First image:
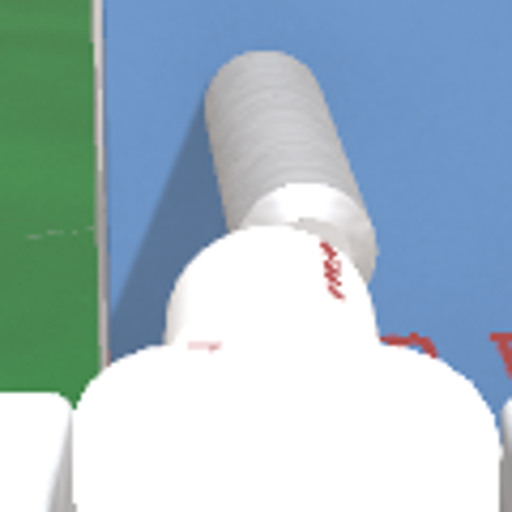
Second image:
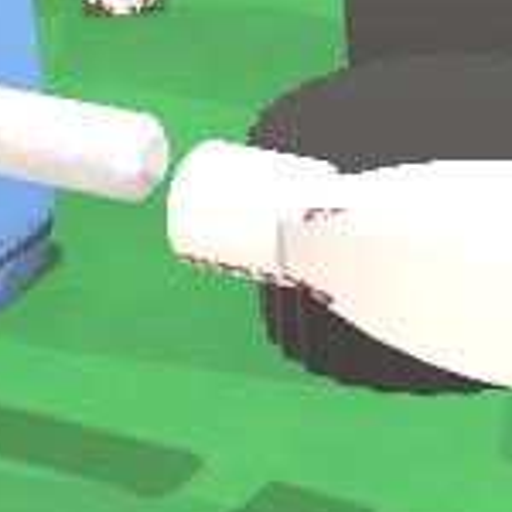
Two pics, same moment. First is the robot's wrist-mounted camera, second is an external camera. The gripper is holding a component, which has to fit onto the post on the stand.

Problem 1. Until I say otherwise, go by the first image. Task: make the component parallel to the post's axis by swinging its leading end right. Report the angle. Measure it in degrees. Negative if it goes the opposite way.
-3
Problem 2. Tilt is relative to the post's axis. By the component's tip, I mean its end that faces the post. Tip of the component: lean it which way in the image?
Left
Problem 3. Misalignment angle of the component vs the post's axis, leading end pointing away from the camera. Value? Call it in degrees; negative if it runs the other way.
2
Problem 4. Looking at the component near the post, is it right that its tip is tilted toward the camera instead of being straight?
No
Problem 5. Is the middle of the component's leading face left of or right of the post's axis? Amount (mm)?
left, 4 mm
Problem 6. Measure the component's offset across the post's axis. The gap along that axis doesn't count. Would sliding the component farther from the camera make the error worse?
Yes
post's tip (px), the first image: (308, 260)
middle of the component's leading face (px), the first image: (270, 327)
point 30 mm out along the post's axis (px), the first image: (347, 397)
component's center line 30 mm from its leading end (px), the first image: (278, 470)
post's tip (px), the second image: (154, 160)
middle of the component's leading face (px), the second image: (202, 202)
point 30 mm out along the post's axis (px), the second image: (380, 204)
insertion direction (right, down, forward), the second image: [-0.86, -0.17, 0.49]
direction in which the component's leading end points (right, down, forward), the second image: [-0.83, -0.17, 0.54]
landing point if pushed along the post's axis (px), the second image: (140, 189)
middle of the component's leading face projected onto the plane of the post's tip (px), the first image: (262, 291)
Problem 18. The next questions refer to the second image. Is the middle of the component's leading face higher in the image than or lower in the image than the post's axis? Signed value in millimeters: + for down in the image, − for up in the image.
4
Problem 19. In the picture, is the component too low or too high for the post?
It's too low in the picture.
